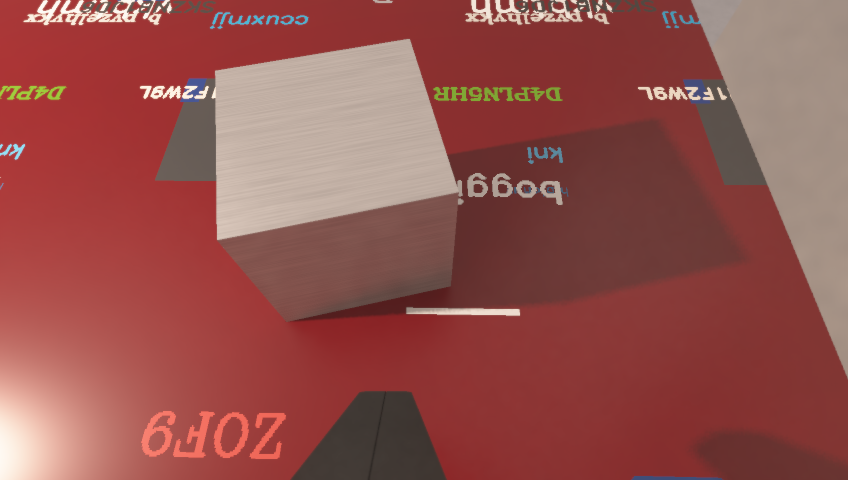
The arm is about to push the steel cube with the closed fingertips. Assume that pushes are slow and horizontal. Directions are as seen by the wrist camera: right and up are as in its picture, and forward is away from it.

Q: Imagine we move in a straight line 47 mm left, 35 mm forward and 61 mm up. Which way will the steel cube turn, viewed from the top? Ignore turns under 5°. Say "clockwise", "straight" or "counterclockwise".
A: clockwise
